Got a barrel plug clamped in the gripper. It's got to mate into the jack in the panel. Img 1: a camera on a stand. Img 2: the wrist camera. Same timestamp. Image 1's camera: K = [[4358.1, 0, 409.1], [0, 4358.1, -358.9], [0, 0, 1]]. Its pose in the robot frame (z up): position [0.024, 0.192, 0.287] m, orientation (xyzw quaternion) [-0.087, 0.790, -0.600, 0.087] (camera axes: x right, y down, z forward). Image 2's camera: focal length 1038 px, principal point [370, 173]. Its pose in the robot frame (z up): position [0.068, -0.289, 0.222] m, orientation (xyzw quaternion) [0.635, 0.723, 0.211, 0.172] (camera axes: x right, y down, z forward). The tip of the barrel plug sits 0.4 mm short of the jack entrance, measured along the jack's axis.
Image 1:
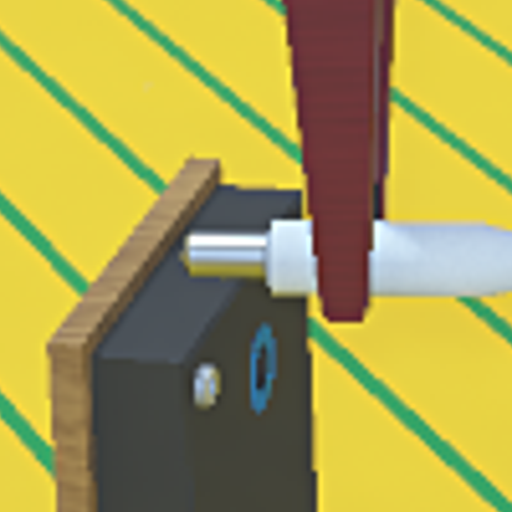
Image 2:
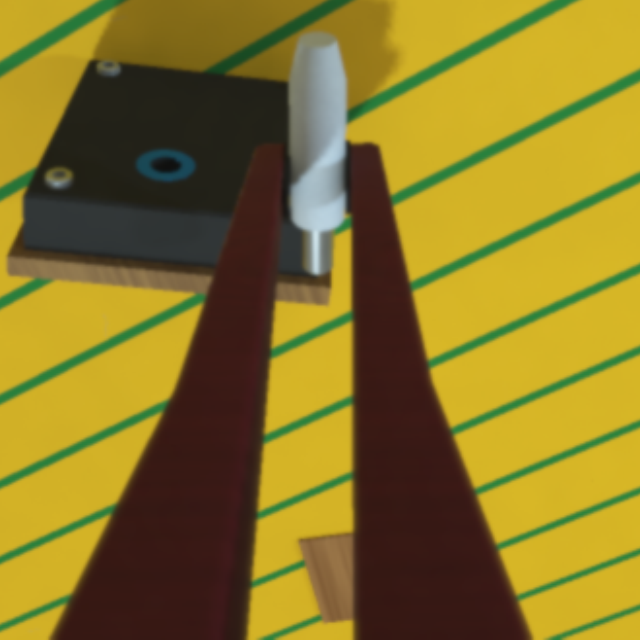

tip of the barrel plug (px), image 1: [185, 254]
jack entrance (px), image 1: [261, 368]
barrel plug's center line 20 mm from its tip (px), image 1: [347, 257]
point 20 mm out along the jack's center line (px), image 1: [410, 379]
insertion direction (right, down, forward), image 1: [-0.97, -0.03, 0.24]
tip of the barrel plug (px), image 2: [318, 268]
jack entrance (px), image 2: [165, 165]
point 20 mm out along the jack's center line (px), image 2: [169, 74]
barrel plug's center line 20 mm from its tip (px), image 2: [317, 170]
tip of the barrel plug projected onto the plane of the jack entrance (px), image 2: [318, 269]
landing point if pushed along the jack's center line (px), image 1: [182, 254]
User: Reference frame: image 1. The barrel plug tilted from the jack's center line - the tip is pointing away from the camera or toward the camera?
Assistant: toward
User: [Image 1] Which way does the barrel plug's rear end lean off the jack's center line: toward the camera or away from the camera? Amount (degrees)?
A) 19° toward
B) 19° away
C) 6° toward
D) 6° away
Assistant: D
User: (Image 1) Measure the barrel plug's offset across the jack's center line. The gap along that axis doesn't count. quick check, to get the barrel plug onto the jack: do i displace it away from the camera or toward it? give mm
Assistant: away from the camera, 40.4 mm
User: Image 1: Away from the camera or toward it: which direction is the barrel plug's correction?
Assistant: Away from the camera.
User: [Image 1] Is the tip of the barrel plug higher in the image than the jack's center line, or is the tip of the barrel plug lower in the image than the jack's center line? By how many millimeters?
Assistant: 13.5 mm higher
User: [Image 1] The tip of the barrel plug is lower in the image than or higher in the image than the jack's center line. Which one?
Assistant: higher
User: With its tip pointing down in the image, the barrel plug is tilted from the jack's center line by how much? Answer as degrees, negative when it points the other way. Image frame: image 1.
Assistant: 3
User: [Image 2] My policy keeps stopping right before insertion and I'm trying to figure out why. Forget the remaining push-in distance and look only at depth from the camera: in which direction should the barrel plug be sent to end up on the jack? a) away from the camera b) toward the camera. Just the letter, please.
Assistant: a
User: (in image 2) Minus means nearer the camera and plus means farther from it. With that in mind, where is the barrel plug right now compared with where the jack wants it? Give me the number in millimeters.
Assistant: -30.6 mm
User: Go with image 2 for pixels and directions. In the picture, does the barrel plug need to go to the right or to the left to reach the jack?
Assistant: It needs to go to the left.
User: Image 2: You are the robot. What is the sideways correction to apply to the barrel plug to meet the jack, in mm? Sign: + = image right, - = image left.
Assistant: -29.7 mm
